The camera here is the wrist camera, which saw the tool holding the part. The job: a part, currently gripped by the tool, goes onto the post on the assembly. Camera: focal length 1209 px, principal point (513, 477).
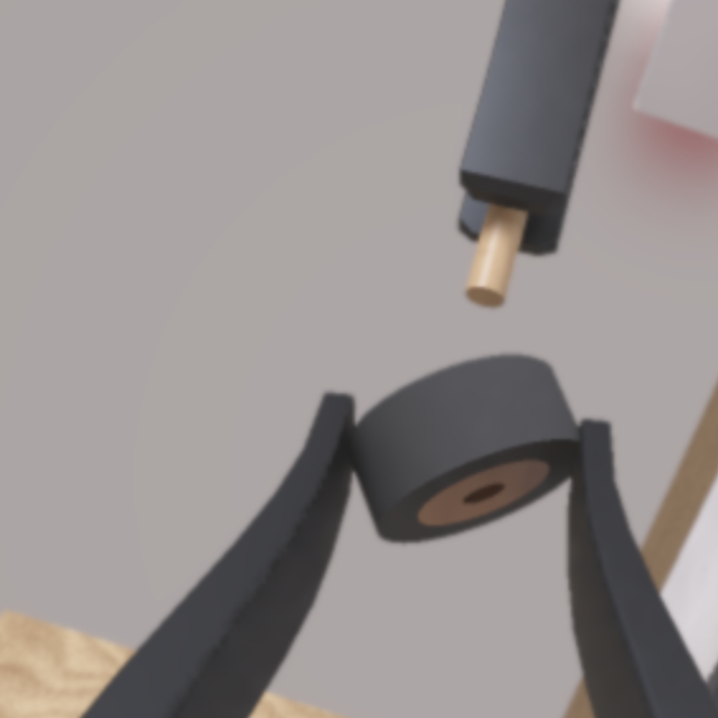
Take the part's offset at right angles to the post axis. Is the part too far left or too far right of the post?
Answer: left
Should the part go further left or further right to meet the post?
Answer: right
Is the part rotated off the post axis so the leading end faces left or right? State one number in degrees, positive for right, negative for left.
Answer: -34.3
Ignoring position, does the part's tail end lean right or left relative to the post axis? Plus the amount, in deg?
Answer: Right, 34.3°
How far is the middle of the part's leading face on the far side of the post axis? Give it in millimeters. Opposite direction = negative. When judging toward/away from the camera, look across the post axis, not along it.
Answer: -2
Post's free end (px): (484, 297)
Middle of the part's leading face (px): (449, 409)
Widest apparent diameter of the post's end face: 41 px
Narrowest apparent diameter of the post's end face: 19 px
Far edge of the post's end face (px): (482, 306)
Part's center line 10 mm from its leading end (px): (474, 469)
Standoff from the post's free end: 20 mm
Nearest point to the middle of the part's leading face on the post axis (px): (453, 415)
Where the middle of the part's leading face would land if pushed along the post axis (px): (481, 289)
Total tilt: 34.5°
